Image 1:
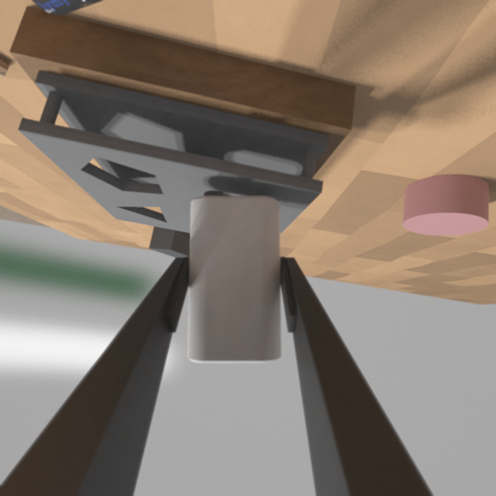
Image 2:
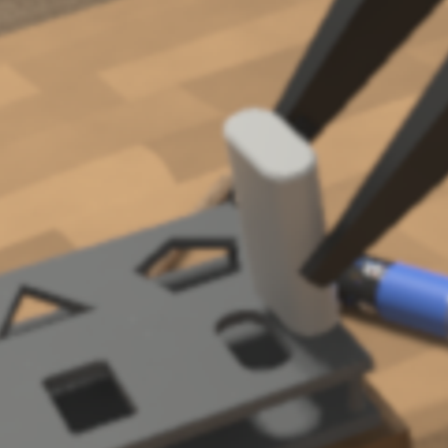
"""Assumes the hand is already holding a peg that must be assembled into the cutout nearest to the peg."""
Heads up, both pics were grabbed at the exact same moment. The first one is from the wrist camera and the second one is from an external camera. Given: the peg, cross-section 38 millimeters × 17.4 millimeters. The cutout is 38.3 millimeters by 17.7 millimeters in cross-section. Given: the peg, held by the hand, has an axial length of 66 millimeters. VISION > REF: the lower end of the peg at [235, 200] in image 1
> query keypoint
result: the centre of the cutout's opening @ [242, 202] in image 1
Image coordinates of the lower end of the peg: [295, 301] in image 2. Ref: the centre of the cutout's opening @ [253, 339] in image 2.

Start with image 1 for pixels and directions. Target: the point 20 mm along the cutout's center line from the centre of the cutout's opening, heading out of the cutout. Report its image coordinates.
[235, 241]
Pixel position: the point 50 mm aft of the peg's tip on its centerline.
[234, 319]
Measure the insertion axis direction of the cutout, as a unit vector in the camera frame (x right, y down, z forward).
[0.16, -0.97, 0.20]
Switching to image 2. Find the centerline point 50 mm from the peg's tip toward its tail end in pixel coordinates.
[275, 181]
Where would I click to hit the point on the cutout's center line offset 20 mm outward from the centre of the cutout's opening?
[244, 287]
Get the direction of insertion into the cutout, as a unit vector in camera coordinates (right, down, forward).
[0.09, 0.84, 0.54]
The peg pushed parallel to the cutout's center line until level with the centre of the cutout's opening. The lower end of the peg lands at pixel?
[297, 317]
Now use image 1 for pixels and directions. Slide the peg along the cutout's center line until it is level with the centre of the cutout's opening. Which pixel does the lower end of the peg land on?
[237, 187]
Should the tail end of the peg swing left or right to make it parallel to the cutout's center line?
Left
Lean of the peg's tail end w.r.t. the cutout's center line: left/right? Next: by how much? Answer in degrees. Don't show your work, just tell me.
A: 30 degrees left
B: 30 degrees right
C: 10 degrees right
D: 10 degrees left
C
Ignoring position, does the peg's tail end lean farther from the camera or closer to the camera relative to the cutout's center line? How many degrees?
Farther, 4 degrees
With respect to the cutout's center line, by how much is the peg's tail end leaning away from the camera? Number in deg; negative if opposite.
4
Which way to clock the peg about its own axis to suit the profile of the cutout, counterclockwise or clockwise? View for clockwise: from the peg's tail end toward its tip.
Clockwise
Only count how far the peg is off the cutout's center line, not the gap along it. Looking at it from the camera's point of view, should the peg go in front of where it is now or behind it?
behind
